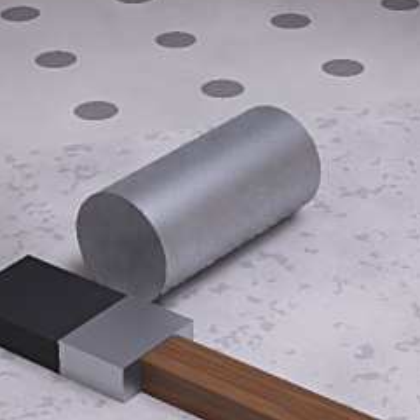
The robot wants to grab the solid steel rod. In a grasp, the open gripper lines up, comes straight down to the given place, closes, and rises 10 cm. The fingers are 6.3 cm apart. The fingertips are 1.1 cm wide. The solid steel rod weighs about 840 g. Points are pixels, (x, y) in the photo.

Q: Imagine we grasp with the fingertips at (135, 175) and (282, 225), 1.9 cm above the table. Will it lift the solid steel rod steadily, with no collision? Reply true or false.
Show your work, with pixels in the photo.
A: Way in: clear.
The fingers overlap it by 2.1 cm from their tips.
Width at the pads: 4.0 cm
Once gripped, the pads press on it head-on.
Weight: about 840 g
Center of mass: (202, 201), 0.2 cm horizontally from the middle of where it's gripped
The pads can hold that.
Answer: true
